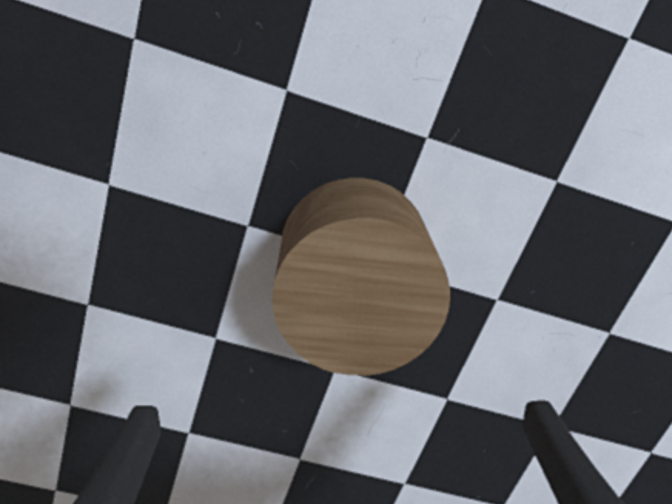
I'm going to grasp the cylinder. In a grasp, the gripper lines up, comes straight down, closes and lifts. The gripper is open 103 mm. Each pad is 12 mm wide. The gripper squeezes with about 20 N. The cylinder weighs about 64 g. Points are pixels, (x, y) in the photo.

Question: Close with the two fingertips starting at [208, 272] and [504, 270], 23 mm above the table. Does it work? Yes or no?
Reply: Yes
